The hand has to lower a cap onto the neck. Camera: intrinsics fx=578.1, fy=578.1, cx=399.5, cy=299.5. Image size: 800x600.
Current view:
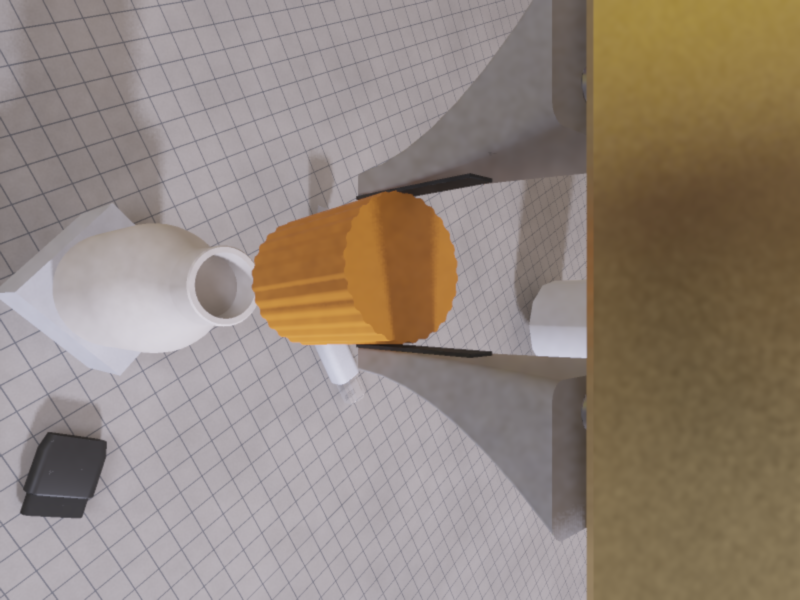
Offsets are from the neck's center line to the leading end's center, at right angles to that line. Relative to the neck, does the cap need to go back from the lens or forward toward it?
Back from the lens, 2.3 mm.
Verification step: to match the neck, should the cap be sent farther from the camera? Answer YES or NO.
YES
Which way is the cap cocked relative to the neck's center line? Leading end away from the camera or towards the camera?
Away
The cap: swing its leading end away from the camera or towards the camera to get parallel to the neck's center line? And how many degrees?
3° towards
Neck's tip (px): (226, 285)
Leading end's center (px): (308, 282)
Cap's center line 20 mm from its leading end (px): (365, 273)
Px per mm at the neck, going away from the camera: 3.4
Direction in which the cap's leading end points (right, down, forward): [-0.66, 0.06, 0.75]
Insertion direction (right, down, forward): [-0.71, 0.00, 0.71]
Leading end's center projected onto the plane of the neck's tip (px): (218, 285)
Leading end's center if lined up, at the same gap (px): (316, 282)
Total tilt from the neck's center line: 5°
